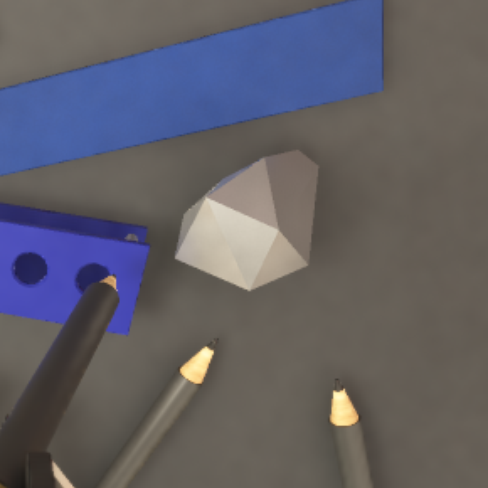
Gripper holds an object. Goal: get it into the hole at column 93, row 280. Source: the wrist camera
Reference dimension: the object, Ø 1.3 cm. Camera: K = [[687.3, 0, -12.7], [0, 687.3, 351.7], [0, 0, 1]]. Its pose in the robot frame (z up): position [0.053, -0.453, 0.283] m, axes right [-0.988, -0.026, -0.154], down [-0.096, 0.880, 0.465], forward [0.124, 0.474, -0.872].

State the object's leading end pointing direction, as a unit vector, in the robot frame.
[-0.21, -0.06, -0.97]
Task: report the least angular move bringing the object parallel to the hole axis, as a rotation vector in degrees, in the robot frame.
[3, -12, 0]
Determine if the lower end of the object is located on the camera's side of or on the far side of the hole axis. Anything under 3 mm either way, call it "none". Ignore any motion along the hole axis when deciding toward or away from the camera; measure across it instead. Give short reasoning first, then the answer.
Leading end at (114, 275), hole at (93, 280)
Gap along the axis ≈ 9.8 mm
Pushed straight in, it lands at (113, 266)
Its miss has a component of 14.3 px towards the camera
Scale that way ≈ 2.37 px/mm
Offset = 14.3 / 2.37 = 6.0 mm
Final answer: Camera's side
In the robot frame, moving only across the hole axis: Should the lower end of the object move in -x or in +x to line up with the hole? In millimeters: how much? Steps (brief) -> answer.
Move right ≈ -7.7 mm, along [-1.00, -0.09, 0.00]
Move away from the camera ≈ 6.0 mm, along [-0.09, 1.00, 0.00]
x: -7.7 × -1.0 + 6.0 × -0.09 = 7.2 mm
Final answer: +x, 7.2 mm
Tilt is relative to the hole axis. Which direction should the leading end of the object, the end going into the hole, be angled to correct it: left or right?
left
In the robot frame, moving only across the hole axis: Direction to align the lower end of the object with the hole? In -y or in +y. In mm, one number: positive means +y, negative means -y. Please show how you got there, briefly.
Move right ≈ -7.7 mm, along [-1.00, -0.09, 0.00]
Move away from the camera ≈ 6.0 mm, along [-0.09, 1.00, 0.00]
y: -7.7 × -0.09 + 6.0 × 1.0 = 6.7 mm
Final answer: 6.7
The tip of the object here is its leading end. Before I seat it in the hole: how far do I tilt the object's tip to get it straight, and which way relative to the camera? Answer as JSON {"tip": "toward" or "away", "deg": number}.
{"tip": "away", "deg": 2}
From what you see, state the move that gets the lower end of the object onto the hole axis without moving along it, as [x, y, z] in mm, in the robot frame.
[7.1, 6.7, 0.0]
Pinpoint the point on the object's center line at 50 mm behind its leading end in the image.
(80, 336)
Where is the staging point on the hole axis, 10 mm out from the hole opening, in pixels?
(93, 290)
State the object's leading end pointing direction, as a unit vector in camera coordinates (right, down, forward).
[0.36, -0.49, 0.79]
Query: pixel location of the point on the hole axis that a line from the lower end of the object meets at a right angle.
(93, 289)
